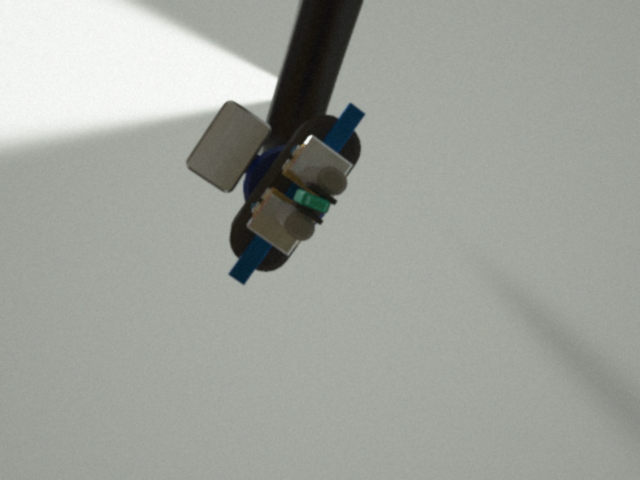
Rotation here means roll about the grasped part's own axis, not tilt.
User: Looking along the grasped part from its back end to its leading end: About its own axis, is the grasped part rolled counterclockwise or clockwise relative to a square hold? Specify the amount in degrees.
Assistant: clockwise, 14°
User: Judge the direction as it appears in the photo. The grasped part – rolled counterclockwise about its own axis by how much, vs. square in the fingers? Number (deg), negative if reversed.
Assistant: 14
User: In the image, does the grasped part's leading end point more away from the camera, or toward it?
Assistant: toward
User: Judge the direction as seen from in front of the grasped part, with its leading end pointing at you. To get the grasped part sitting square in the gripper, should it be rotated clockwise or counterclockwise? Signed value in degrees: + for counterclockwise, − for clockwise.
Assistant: -14
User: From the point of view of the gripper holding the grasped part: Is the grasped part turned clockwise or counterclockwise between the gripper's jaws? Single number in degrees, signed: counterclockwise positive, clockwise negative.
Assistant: -14
